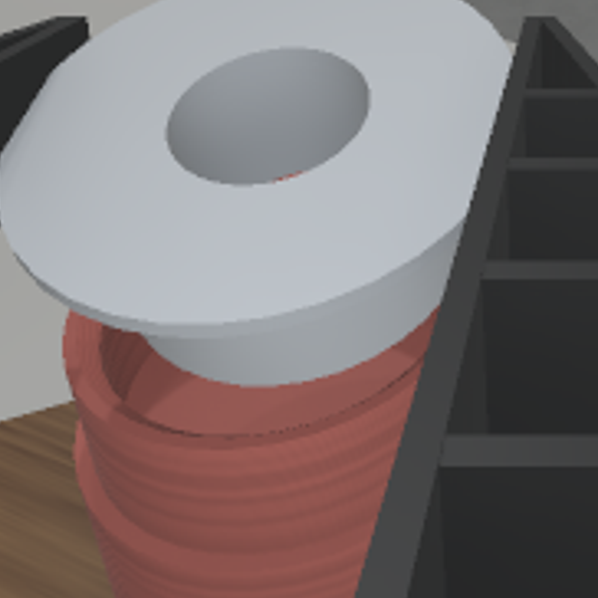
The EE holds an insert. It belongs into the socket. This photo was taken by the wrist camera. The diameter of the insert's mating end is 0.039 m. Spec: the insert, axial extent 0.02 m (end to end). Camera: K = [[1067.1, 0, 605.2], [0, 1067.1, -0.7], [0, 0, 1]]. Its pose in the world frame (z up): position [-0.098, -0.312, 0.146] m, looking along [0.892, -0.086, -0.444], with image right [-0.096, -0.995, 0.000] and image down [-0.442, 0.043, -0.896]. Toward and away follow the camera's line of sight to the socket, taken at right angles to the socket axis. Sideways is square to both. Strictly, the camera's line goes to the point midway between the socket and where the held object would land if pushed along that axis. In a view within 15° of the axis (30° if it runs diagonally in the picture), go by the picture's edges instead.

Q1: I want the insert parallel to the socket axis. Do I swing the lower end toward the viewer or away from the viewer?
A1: toward

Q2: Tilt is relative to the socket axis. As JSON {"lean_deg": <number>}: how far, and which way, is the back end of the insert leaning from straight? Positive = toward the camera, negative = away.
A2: {"lean_deg": 10}

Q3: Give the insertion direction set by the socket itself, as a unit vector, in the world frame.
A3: [0.00, 0.00, -1.00]

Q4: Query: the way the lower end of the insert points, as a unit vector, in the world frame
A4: [0.19, -0.02, -0.98]

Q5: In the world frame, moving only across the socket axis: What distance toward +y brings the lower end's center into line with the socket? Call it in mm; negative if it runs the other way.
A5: 4.3

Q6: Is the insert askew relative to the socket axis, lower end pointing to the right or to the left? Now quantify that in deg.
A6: right, 4°

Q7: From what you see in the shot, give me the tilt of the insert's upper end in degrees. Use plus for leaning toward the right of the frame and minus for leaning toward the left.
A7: -4°

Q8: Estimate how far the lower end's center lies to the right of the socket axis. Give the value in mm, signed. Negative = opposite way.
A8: 3.5

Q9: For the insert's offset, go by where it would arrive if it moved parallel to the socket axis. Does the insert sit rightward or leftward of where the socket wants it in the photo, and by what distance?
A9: Rightward, 3.5 mm

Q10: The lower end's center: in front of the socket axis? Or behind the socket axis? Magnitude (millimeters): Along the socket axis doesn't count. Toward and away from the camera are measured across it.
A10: in front, 3.3 mm

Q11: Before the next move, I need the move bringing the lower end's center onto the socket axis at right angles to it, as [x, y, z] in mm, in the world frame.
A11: [2.3, 4.3, 0.0]

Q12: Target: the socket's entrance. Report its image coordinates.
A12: (280, 286)

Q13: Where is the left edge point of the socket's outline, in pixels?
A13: (95, 329)

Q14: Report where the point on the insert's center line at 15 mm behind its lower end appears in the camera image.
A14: (278, 144)

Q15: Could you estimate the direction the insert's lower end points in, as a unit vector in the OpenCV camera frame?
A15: [0.01, 0.79, 0.61]

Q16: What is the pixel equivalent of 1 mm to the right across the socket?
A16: 8.7

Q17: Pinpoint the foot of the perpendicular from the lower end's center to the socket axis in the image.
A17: (269, 225)

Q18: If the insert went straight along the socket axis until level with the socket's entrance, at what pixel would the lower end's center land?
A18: (313, 297)
